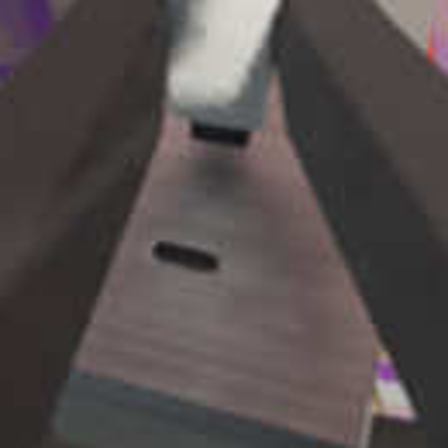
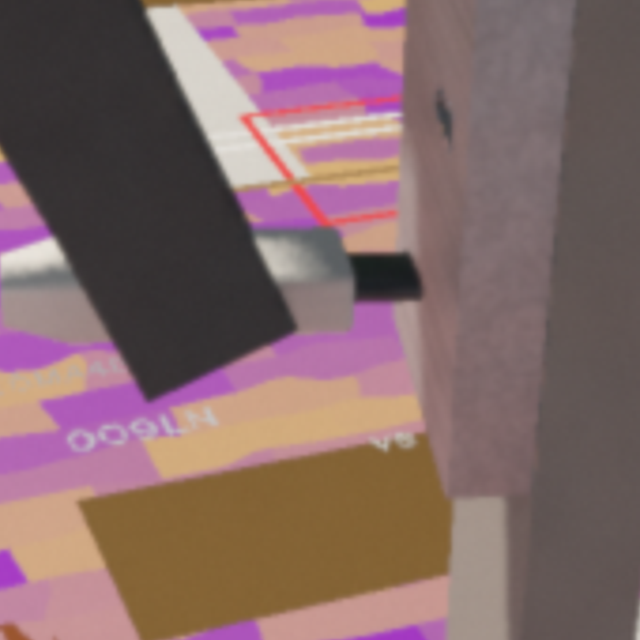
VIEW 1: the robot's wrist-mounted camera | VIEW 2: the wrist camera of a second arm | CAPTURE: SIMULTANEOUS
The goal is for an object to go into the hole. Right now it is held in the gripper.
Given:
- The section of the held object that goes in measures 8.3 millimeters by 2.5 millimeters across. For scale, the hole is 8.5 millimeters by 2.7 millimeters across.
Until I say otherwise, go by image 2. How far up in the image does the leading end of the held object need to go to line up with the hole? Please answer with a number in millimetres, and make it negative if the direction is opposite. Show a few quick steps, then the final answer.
Tip at [416, 275], hole at [444, 117]
Gap along the axis ≈ 2.0 mm
Pushed straight in, it lands at [437, 275]
Its miss has a component of 157.3 px down in the image
Scale that way ≈ 10.5 px/mm
Offset = 157.3 / 10.5 = 15.0 mm
So: 15.0

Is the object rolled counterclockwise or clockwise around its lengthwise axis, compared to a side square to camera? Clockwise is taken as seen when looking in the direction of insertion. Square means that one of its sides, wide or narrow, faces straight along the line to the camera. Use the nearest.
Clockwise

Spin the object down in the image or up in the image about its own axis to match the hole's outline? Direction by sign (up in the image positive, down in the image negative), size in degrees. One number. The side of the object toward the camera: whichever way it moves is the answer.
-5

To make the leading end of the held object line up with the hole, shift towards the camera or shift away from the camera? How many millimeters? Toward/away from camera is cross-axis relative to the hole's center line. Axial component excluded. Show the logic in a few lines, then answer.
Image 2: tip at [416, 275], hole at [444, 117]
Image 1: tip at [219, 138], hole at [185, 256]
Let g be the gap along the axis, d the offset away from image 2's camera, and s the offset downward in image 2
s ≈ 15.0 mm
In image 2 it looks 3.2 mm out along the axis: 0.98 g + 0.17 d - 0.01 s = 3.2
In image 1 it looks 4.7 mm across the axis (right is positive): 0.98 d - 0.18 s = 4.7
Solving: g = 2.1 mm, d = 7.6 mm
So: 7.6 mm towards

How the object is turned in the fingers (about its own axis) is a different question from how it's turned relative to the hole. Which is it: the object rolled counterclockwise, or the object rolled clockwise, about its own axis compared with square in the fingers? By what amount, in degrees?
11 degrees clockwise

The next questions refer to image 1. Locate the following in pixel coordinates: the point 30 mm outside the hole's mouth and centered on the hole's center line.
[183, 105]

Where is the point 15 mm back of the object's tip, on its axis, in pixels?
[221, 65]

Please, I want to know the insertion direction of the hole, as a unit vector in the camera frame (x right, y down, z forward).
[-0.01, 0.72, 0.70]

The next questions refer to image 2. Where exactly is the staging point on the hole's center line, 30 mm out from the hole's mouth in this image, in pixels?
[115, 122]

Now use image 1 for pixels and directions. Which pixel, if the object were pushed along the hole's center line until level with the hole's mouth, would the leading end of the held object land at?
[219, 147]

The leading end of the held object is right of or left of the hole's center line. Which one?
Right

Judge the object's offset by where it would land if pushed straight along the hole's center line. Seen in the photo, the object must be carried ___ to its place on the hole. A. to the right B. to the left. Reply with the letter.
B

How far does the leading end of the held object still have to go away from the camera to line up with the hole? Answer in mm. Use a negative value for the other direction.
-16.3

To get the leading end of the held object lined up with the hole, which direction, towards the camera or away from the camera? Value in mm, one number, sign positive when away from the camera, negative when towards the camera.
-16.3
